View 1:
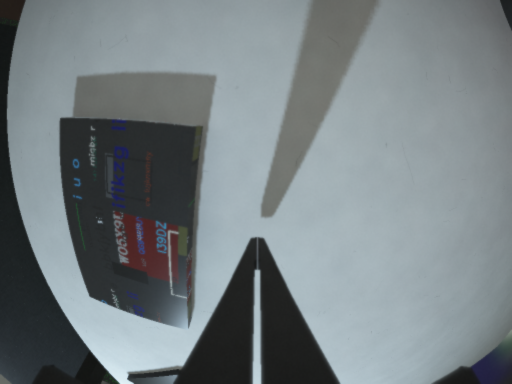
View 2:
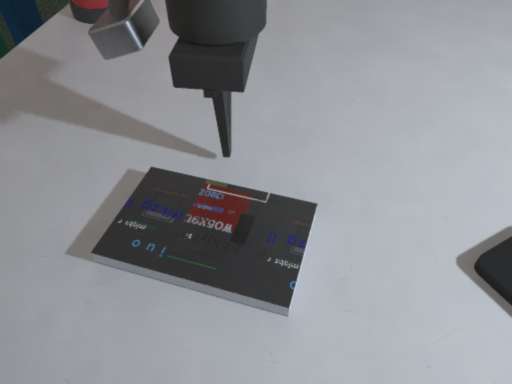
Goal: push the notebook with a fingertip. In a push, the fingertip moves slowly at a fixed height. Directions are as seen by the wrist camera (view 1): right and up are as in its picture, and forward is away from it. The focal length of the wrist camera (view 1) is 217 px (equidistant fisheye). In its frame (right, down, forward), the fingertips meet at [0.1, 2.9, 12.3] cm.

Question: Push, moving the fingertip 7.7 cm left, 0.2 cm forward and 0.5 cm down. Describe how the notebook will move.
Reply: It slides along with almost no turn.
